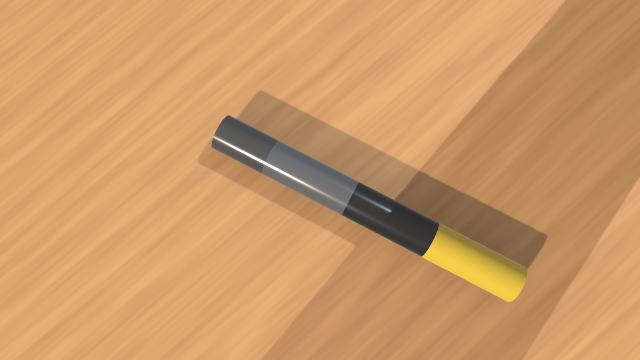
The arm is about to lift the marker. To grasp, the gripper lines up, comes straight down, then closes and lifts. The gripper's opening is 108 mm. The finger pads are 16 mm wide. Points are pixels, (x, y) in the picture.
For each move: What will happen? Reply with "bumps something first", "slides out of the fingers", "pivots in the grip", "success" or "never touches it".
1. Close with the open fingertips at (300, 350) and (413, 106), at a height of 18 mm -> never touches it
